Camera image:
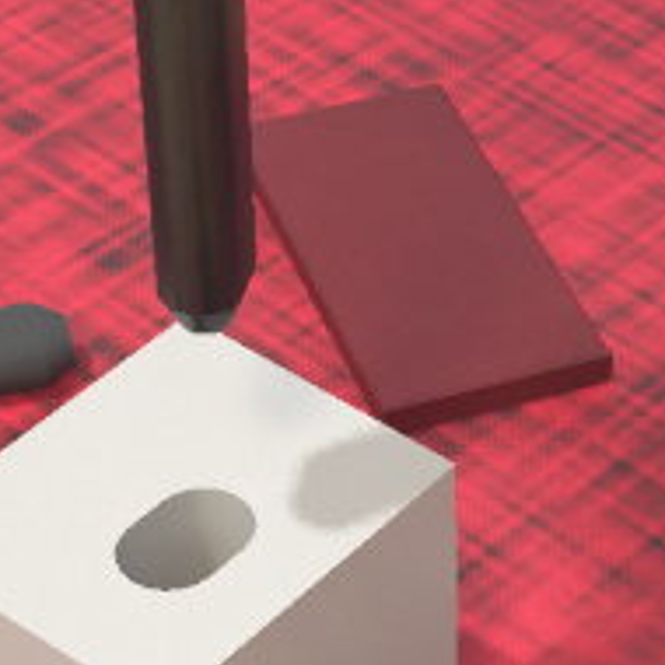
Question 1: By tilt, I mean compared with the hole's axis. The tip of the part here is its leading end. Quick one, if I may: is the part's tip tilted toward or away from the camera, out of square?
Toward

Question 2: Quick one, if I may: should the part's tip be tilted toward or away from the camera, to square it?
Away

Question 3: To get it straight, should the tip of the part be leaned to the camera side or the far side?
Lean it 4° to the far side.

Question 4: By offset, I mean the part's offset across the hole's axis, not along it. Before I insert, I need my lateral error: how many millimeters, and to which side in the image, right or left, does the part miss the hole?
4.8 mm, right

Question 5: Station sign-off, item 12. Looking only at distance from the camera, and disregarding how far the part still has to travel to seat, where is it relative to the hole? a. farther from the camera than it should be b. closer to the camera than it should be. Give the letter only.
a

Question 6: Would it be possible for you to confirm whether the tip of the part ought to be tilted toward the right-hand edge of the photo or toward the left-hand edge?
It ought to be tilted toward the right-hand edge.

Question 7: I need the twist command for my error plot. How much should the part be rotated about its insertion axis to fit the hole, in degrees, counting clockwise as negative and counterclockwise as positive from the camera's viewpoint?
-28°
